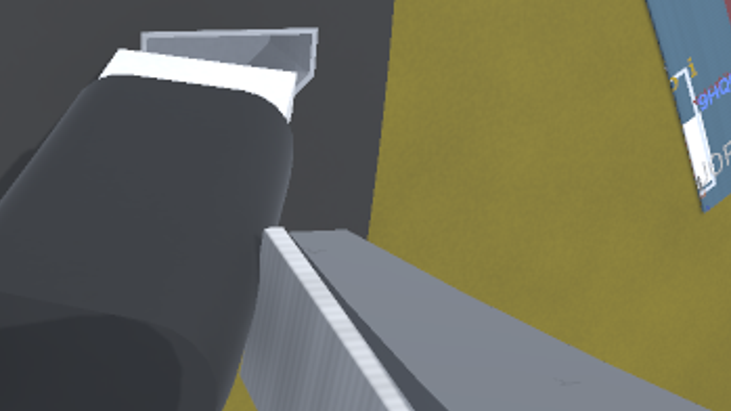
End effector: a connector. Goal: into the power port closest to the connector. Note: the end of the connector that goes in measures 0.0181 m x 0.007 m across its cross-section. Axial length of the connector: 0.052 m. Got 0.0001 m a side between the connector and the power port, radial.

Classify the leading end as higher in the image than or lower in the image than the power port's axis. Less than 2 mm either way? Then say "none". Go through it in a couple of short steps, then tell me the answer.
Leading end at [204, 92], power port at [229, 69]
Gap along the axis ≈ 5.5 mm
Pushed straight in, it lands at [190, 77]
Its miss has a component of 7.4 px toward the bottom of the picture
Scale that way ≈ 9.25 px/mm
Offset = 7.4 / 9.25 = 0.8 mm
Answer: none
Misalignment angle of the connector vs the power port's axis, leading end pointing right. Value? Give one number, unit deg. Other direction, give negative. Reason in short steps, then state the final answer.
Leading end at [204, 92]
50 mm back along its center line: [69, 368]
If it were straight, that would be at [412, 326]
The difference has a component of 314.3 px left
At about 14.86 px/mm, that's 314.3 / 14.86 = 21.2 mm
Its back end leans asin(21.2 / 50) = 25° that way, so its leading end points right
Answer: 25
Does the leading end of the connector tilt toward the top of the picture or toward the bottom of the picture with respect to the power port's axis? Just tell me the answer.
Up
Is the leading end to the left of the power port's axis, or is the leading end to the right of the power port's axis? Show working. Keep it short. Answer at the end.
Leading end at [204, 92], power port at [229, 69]
Gap along the axis ≈ 5.5 mm
Pushed straight in, it lands at [190, 77]
Its miss has a component of 38.4 px left
Scale that way ≈ 9.03 px/mm
Offset = 38.4 / 9.03 = 4.3 mm
Answer: Left
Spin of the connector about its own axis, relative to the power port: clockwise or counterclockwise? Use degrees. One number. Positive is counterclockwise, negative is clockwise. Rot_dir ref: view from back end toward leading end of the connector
-1
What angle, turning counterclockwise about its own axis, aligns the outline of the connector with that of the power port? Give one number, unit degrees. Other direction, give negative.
1
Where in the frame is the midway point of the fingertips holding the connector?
[91, 308]
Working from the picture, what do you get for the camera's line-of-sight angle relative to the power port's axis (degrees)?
24
